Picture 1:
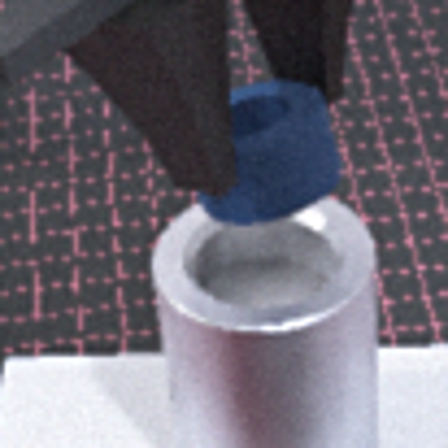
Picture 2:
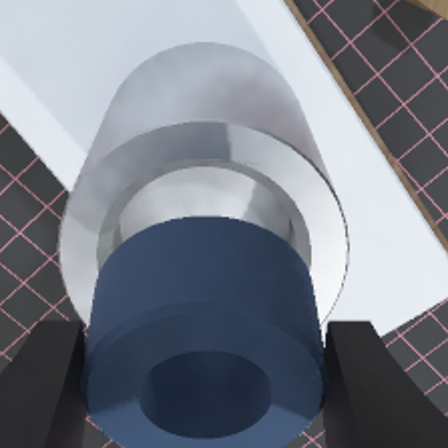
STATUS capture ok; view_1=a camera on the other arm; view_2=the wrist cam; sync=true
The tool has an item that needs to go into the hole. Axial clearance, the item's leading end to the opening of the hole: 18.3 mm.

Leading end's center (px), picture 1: [271, 184]
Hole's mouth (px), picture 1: [263, 253]
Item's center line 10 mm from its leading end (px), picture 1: [257, 138]
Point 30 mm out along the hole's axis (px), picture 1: [253, 127]
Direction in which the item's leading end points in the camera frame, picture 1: [0.24, 0.79, 0.57]
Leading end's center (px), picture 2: [204, 302]
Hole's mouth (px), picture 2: [204, 259]
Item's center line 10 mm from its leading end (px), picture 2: [205, 363]
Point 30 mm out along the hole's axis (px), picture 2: [203, 381]
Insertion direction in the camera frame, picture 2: [-0.05, -0.40, 0.92]
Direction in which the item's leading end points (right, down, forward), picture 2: [-0.05, -0.60, 0.80]
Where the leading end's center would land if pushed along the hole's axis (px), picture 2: [205, 239]
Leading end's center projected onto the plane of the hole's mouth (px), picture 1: [276, 260]
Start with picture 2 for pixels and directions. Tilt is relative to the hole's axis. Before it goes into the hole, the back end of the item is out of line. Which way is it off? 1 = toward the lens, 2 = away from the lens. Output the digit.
2
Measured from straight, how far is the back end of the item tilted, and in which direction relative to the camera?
14°, away from the camera
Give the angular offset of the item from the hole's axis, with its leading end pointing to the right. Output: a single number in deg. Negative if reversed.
-1
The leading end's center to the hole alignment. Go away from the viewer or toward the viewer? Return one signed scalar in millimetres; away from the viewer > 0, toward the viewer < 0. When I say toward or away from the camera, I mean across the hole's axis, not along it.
3.2
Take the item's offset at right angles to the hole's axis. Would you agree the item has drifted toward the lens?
Yes
